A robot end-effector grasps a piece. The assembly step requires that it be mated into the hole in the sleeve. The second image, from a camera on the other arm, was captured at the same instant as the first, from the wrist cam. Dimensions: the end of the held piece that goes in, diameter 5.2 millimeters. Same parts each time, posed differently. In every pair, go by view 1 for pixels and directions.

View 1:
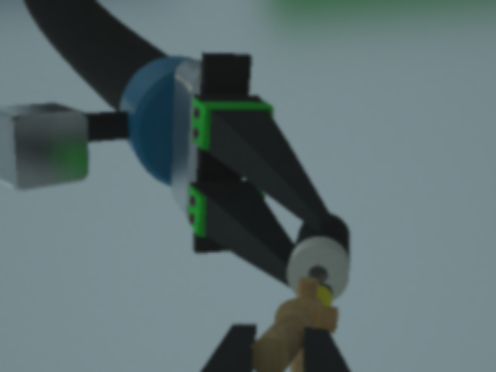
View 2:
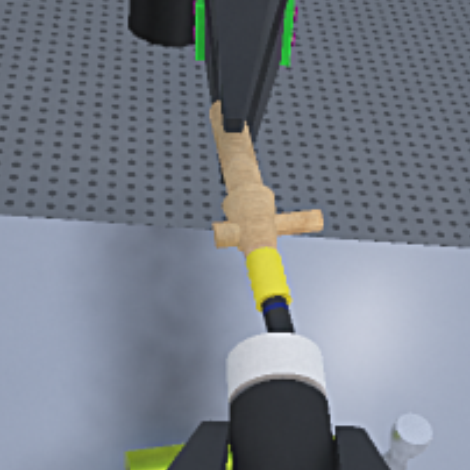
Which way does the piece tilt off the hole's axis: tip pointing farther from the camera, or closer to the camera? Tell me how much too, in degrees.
8° farther

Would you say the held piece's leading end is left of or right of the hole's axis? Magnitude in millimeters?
2 mm right

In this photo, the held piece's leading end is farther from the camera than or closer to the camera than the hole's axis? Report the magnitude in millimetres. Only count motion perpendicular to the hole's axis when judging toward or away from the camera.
2 mm farther

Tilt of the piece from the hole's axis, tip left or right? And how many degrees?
8° right
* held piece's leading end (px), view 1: [323, 292]
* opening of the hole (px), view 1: [317, 275]
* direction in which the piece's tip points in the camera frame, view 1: [0.27, -0.16, 0.95]

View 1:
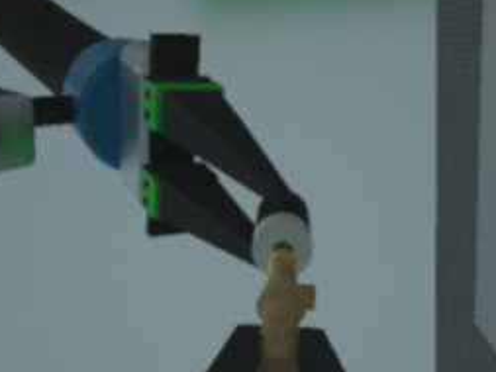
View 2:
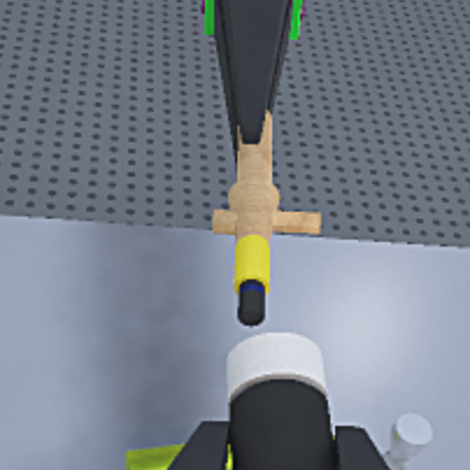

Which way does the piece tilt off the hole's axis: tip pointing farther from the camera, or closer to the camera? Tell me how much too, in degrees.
4° closer

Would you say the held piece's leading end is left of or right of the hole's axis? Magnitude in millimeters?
0 mm

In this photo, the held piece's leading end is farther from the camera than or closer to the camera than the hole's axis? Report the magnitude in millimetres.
4 mm closer

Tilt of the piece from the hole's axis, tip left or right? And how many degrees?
1° right
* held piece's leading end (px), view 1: [284, 250]
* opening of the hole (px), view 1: [282, 250]
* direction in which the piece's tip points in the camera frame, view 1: [0.06, -0.41, 0.91]

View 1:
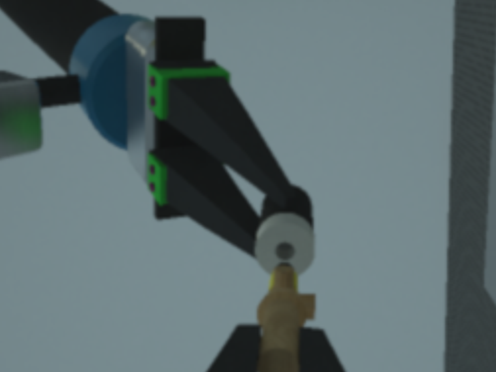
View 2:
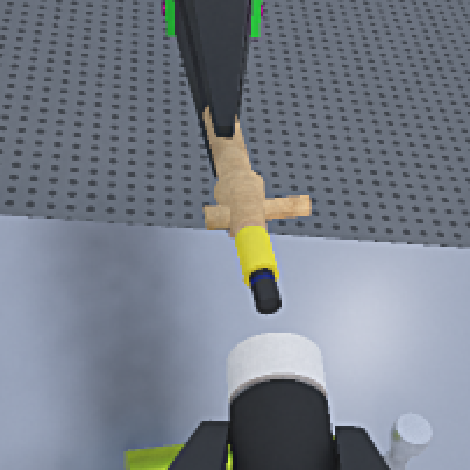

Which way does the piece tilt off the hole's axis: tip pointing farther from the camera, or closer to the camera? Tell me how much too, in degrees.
7° farther

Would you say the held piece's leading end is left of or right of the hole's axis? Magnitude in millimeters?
0 mm

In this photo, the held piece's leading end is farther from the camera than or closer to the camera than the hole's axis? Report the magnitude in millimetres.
0 mm

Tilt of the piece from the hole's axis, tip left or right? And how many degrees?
0°
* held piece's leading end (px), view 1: [284, 270]
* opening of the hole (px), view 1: [284, 251]
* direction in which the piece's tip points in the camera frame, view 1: [0.07, -0.29, 0.96]

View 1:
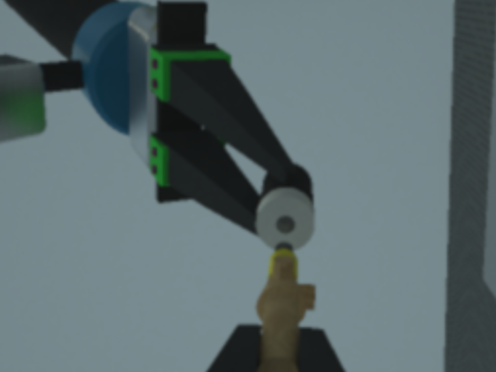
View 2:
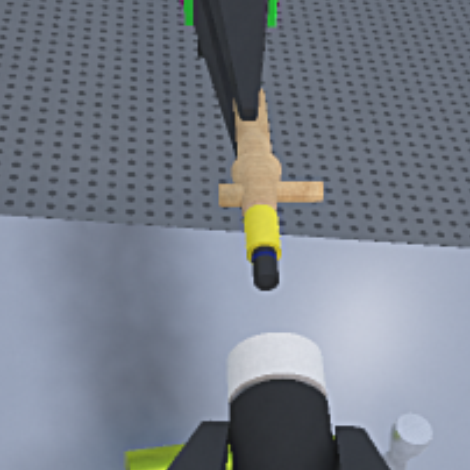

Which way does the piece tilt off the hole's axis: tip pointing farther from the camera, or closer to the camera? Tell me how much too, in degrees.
0°

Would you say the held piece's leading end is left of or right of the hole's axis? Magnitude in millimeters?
0 mm

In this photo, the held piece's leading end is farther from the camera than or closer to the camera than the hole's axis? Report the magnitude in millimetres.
0 mm

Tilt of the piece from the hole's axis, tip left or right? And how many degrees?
0°
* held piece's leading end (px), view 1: [284, 250]
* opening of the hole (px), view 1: [285, 224]
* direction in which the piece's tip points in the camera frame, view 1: [0.06, -0.41, 0.91]

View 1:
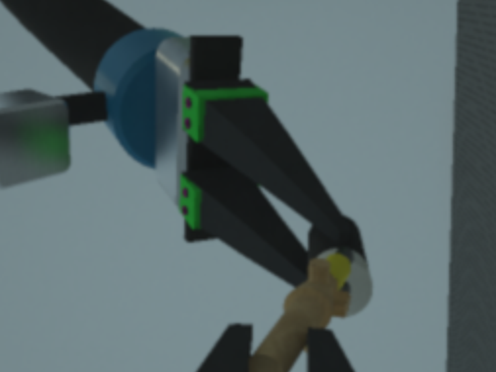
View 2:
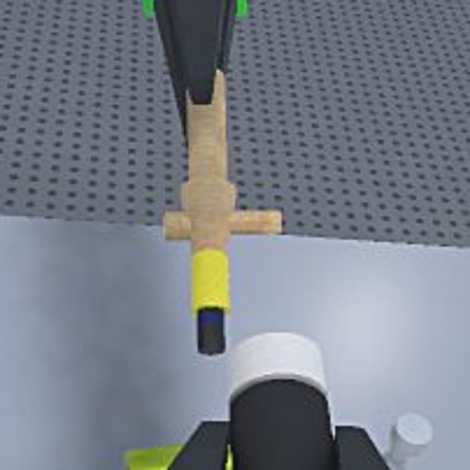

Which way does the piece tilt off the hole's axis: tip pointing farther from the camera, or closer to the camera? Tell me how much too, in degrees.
4° farther

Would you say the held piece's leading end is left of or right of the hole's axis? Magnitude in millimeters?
2 mm right

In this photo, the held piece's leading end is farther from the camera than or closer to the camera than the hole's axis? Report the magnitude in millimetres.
11 mm closer

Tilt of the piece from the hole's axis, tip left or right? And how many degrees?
18° right
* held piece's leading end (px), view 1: [344, 255]
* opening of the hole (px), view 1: [340, 289]
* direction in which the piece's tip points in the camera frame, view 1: [0.37, -0.38, 0.85]
